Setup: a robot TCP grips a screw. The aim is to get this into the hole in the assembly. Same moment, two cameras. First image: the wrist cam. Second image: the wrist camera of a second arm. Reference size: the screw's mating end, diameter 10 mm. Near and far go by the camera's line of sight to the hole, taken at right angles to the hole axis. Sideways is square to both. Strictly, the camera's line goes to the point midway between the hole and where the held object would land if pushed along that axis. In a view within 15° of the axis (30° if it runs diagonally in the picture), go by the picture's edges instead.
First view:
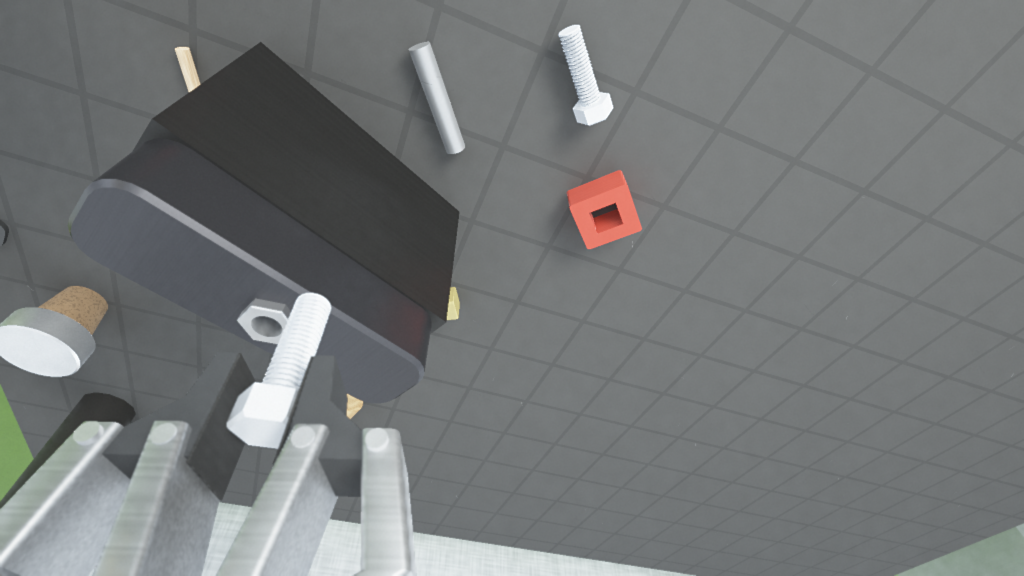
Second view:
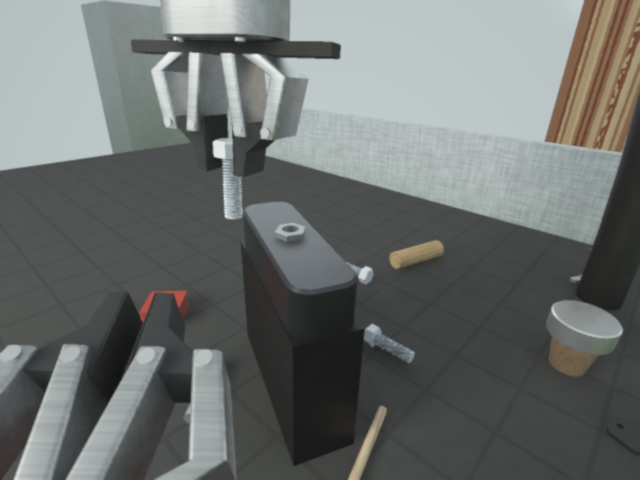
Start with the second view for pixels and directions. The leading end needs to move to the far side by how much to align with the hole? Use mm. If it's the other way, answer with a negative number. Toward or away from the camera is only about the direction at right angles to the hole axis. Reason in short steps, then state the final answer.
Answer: The second view: leading end at (233, 216), hole at (290, 228)
The first view: leading end at (314, 304), hole at (266, 326)
Let g be the gap along the axis, d the offset away from the second view's camera, and s the offset to the right in the second view
s ≈ -32.4 mm
In the second view it looks 7.2 mm out along the axis: 0.91 g + 0.41 d + 0.03 s = 7.2
In the first view it looks 8.8 mm across the axis (right is positive): 0.9 d - 0.44 s = 8.8
Solving: g = 11.7 mm, d = -6.1 mm
Answer: 6.1
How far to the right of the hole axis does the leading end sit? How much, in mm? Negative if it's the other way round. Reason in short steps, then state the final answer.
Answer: Leading end at (233, 216), hole at (290, 228)
Gap along the axis ≈ 11.8 mm
Pushed straight in, it lands at (235, 235)
Its miss has a component of 55.5 px left
Scale that way ≈ 1.71 px/mm
Offset = 55.5 / 1.71 = 32.5 mm
Answer: -32.5
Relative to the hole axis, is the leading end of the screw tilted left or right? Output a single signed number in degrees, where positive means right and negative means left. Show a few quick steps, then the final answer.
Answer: Leading end at (233, 216)
30 mm back along its center line: (231, 163)
If it were straight, that would be at (229, 163)
The difference has a component of 2.0 px right
At about 1.93 px/mm, that's 2.0 / 1.93 = 1.0 mm
Its tail end leans asin(1.0 / 30) = 2° that way, so its leading end points left
Answer: -2
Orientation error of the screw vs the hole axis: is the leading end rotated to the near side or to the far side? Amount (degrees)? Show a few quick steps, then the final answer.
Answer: If it were straight, the screw would be seen about 68° from end-on
It's seen about 71° from end-on
Its tail end leans 71 - 68 = 3° to the far side, so its leading end points to the near side
Answer: near side, 3°
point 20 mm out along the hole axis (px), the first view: (243, 372)
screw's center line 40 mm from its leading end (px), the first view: (267, 426)
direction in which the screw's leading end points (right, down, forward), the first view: [-0.01, -0.70, 0.71]
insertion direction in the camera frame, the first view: [-0.01, -0.65, 0.76]
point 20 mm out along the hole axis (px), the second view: (290, 197)
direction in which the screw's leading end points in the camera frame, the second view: [-0.05, 0.92, 0.38]
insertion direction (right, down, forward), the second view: [-0.02, 0.90, 0.44]
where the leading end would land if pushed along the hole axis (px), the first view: (325, 278)
